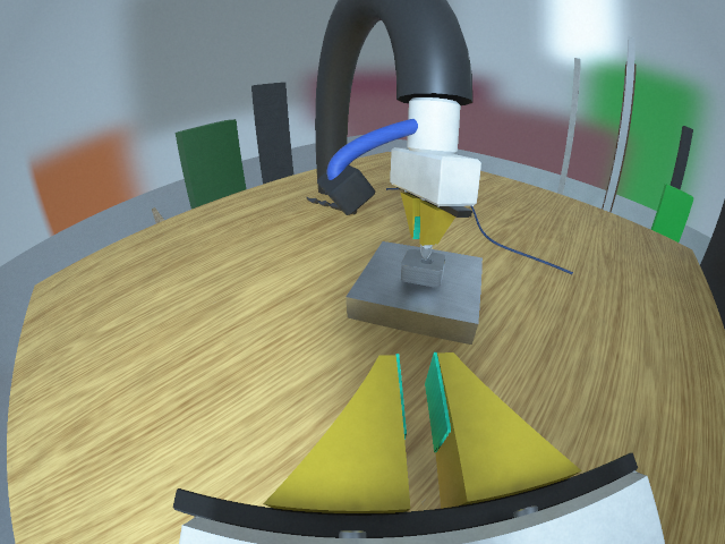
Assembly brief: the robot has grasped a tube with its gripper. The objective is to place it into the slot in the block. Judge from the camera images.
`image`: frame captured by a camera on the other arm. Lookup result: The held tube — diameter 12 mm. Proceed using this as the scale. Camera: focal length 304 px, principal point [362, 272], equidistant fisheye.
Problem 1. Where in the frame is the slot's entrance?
[426, 260]
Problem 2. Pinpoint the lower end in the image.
[425, 259]
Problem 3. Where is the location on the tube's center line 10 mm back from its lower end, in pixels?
[425, 251]
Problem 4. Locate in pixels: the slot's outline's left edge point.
[420, 260]
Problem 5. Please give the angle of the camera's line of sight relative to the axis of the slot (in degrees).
59
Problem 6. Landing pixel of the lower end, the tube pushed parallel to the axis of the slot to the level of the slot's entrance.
[425, 260]
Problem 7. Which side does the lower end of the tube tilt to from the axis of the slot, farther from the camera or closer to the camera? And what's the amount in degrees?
Can't tell exactly from this view: somewhere between 8 degrees closer and 20 degrees farther. A closer look or another angle would help.
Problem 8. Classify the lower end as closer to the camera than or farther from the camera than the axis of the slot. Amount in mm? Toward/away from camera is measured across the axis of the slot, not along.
Hard to tell from this view: probably between 3 mm closer and 7 mm farther. A closer look or another angle would help.
